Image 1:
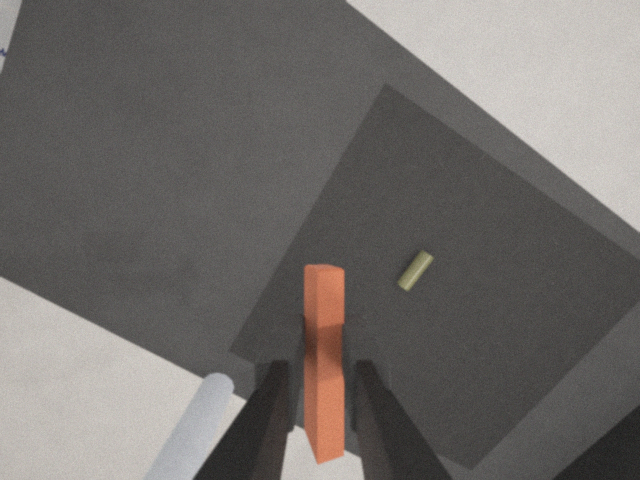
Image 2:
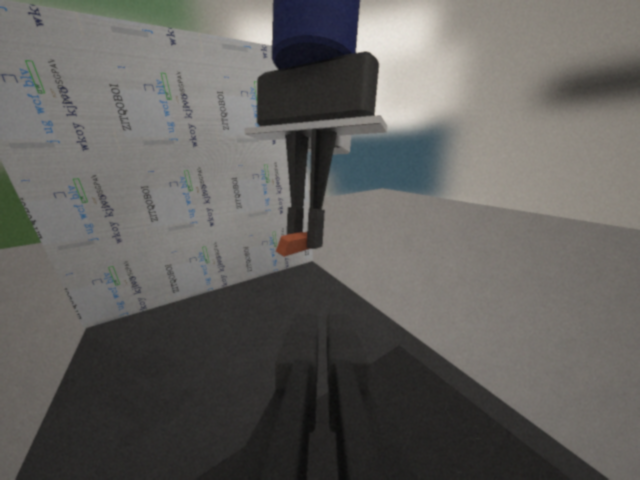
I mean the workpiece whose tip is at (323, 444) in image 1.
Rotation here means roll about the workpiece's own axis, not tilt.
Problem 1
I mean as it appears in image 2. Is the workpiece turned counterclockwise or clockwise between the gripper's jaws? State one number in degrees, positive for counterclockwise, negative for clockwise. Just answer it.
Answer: -20

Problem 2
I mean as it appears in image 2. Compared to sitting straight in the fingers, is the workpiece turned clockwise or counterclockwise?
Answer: Clockwise
